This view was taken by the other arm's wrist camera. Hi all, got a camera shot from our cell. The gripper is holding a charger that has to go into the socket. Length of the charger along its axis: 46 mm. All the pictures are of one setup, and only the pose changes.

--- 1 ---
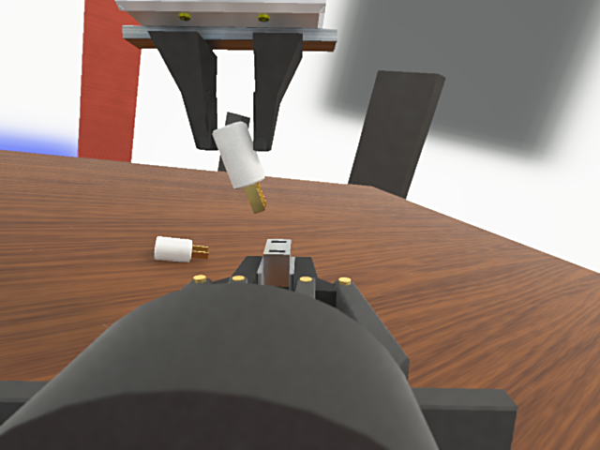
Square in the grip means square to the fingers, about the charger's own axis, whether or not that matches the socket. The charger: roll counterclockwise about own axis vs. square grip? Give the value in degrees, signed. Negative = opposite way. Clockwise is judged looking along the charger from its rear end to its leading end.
+2

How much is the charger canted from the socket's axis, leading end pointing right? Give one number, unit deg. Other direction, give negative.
+20

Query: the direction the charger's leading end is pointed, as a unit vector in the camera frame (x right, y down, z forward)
[0.33, 0.92, 0.22]

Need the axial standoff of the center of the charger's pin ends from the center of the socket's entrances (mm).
10.9 mm

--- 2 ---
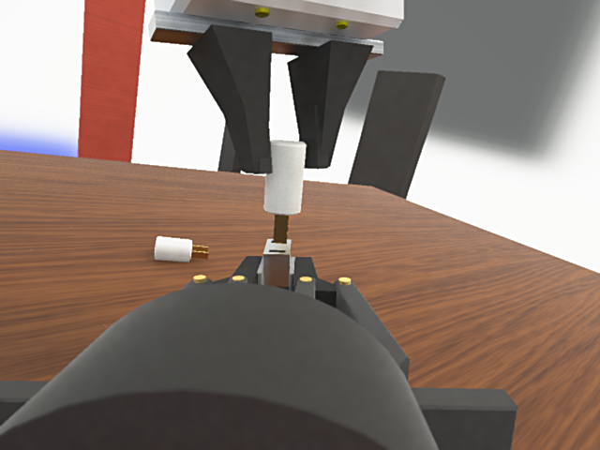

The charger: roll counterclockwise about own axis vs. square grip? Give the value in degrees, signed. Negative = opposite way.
-31

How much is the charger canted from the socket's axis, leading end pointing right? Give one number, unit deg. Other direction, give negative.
-4

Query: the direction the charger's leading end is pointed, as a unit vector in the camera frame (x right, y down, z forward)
[-0.08, 0.95, 0.30]

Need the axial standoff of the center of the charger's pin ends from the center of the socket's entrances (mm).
3.1 mm
